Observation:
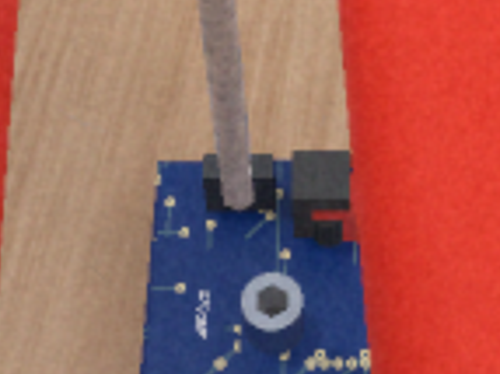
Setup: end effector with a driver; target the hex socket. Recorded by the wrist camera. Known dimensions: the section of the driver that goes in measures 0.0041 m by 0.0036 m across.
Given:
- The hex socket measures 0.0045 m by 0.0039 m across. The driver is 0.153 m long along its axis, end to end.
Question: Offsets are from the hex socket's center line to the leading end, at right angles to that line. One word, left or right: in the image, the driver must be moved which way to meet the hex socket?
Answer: right

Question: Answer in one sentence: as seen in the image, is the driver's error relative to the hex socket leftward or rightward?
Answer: Its error is leftward.

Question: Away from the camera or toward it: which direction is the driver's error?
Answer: Away from the camera.
